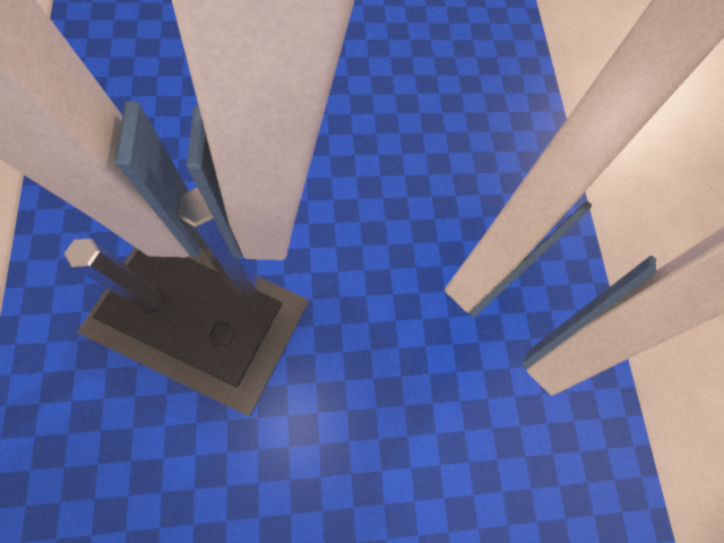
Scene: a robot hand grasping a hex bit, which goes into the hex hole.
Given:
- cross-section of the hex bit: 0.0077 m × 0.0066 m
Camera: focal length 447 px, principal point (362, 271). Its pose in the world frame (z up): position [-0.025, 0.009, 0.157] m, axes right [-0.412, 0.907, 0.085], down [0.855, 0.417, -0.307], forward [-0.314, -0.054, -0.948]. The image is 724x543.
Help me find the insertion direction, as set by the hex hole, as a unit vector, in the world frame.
[0.00, 0.00, -1.00]

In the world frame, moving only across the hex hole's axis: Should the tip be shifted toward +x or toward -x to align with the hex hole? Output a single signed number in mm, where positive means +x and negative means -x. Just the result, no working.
+14

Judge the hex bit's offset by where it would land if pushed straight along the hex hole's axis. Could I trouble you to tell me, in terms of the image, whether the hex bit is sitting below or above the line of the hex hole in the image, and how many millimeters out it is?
Above, 11 mm

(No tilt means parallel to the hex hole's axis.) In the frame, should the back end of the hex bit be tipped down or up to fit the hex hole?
up

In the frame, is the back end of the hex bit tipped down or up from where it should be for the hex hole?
down

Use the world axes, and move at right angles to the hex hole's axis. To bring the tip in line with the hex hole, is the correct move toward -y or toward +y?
-y

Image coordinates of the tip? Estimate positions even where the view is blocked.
(244, 284)

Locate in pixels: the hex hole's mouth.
(221, 333)

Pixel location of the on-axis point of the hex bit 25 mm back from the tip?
(228, 257)

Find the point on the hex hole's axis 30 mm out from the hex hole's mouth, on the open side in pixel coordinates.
(196, 312)

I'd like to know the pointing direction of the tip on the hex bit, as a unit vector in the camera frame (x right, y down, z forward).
[-0.10, 0.28, 0.95]

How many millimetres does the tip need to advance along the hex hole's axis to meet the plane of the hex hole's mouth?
19 mm

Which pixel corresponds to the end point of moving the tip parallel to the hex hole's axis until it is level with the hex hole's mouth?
(254, 300)
